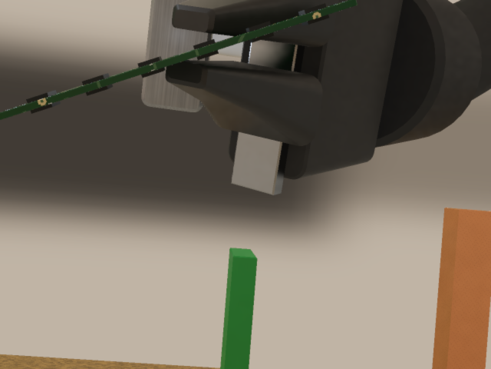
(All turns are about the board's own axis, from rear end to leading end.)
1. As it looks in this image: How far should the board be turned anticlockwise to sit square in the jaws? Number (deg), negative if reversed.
-26
